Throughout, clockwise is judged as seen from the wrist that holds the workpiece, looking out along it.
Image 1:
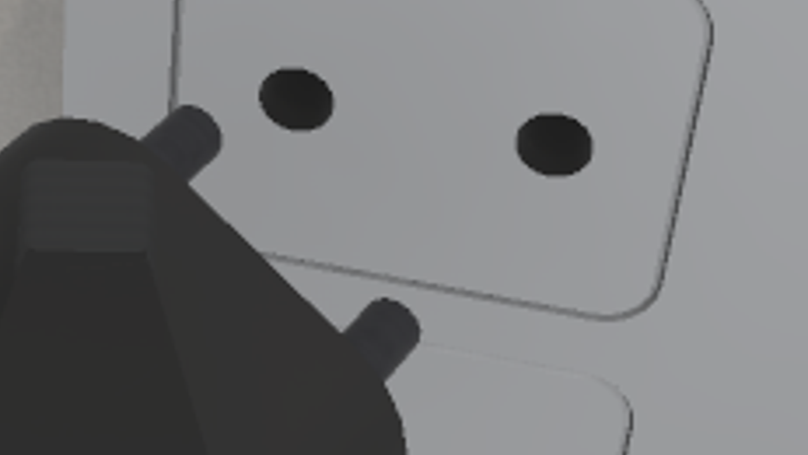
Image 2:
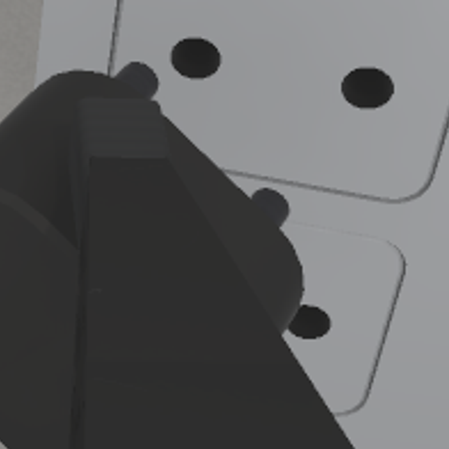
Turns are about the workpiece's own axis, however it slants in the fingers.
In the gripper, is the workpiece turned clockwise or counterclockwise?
Clockwise

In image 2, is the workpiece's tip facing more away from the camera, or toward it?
Away

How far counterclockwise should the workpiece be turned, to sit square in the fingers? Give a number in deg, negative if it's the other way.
+29
